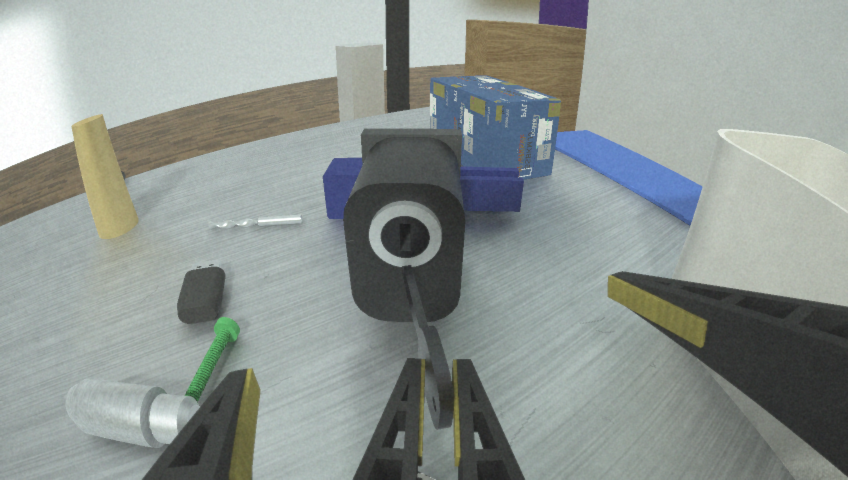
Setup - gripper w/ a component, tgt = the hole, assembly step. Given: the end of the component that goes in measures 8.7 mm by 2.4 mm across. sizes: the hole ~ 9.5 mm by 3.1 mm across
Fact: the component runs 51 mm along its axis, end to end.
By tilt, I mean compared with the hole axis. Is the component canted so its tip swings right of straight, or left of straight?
Left

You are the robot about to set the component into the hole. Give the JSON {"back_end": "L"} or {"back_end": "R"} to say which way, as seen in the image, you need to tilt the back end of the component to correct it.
{"back_end": "L"}

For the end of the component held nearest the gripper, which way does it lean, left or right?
right

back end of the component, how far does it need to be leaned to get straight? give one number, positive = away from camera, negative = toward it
-7°

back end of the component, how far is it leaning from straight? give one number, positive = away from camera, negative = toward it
+7°

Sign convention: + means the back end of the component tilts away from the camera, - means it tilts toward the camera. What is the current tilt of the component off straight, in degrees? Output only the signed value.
+7

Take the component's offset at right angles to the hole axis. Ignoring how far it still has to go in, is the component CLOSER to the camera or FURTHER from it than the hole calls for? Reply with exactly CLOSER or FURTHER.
FURTHER

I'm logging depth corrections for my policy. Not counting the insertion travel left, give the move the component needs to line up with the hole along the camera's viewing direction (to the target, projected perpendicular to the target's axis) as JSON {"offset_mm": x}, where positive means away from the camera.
{"offset_mm": -11}

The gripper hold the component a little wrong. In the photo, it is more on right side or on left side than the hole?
Right side
